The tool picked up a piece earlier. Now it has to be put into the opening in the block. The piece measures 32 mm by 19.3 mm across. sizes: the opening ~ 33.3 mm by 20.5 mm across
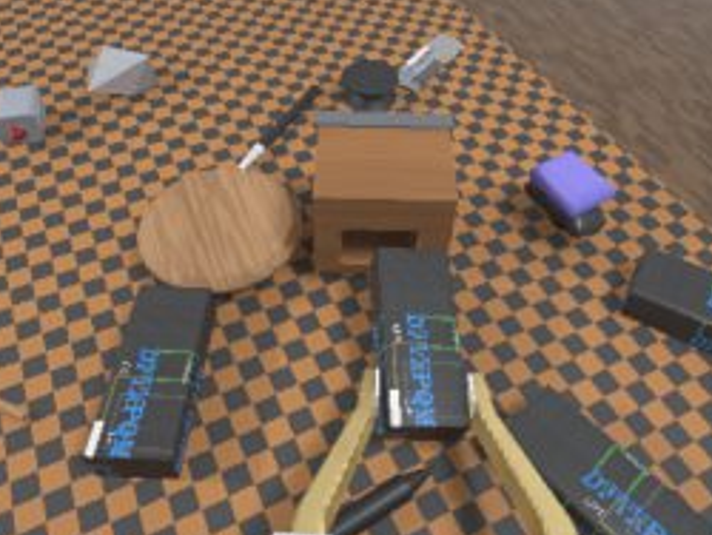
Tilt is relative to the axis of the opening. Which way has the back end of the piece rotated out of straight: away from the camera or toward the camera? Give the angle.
Away from the camera, 9°
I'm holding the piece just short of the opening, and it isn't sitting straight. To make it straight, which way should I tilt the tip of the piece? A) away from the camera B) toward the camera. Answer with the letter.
A
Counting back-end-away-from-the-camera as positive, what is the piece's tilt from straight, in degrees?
9 degrees
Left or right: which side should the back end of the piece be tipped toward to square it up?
Left
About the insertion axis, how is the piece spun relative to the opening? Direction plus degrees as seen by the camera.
CW 11°
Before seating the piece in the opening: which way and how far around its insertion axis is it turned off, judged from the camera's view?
clockwise 11°
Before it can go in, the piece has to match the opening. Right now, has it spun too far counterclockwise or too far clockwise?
clockwise
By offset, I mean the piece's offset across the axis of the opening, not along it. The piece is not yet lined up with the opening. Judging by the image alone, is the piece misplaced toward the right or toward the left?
Toward the right
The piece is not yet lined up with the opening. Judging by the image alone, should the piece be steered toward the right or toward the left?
Toward the left
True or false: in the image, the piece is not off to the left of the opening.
True
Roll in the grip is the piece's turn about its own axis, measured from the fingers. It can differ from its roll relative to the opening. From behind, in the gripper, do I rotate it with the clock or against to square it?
against
